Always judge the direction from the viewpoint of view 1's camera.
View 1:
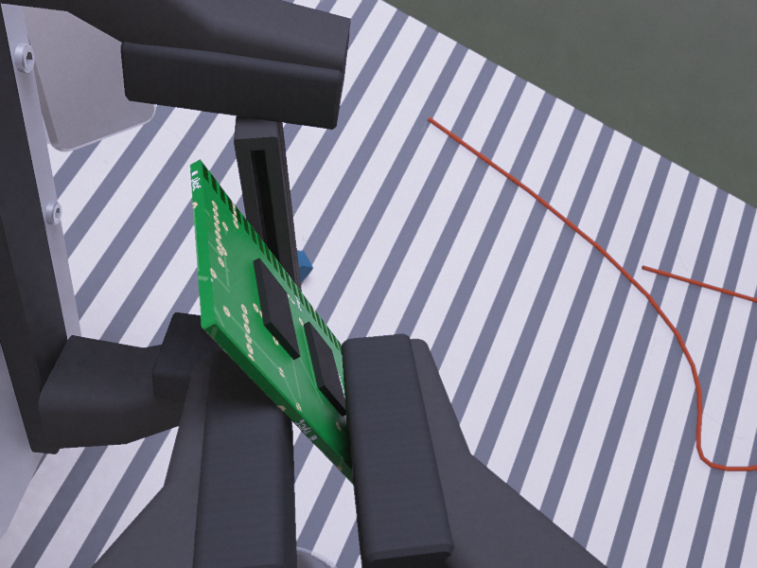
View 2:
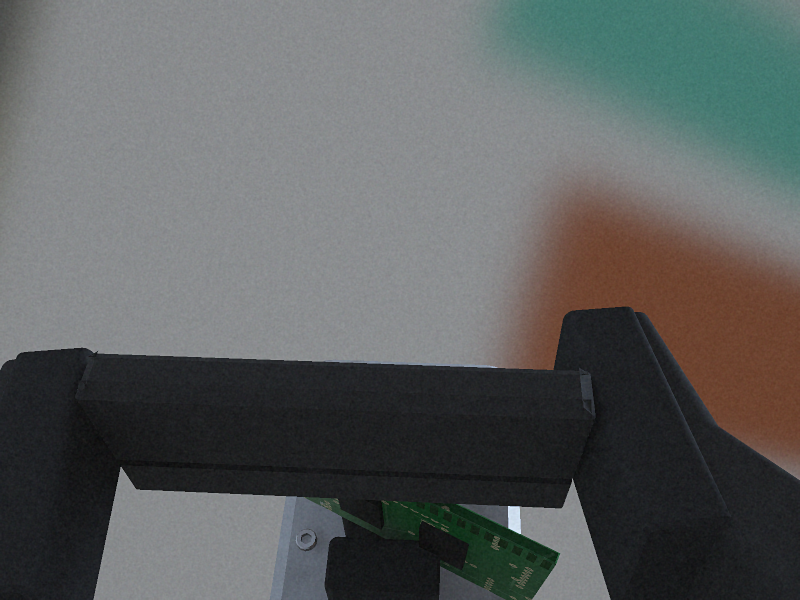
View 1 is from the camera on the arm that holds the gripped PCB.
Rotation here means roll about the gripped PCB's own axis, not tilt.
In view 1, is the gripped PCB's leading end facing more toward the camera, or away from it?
Away
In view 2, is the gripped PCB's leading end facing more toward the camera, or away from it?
Toward
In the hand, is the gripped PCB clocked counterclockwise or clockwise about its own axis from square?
Counterclockwise
